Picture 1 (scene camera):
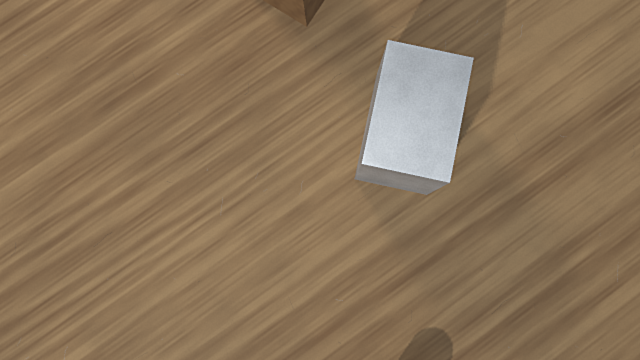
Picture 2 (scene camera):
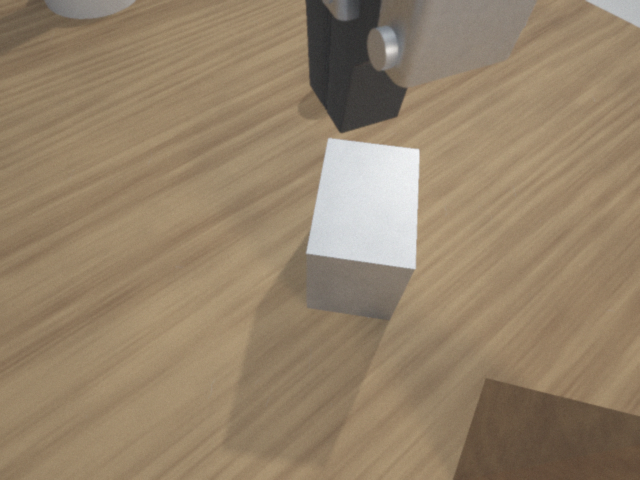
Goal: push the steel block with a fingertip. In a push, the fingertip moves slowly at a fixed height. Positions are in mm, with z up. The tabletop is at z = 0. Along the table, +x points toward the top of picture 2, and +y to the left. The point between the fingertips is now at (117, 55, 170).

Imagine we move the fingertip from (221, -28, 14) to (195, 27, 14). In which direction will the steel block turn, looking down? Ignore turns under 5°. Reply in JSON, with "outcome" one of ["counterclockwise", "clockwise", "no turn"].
{"outcome": "counterclockwise"}
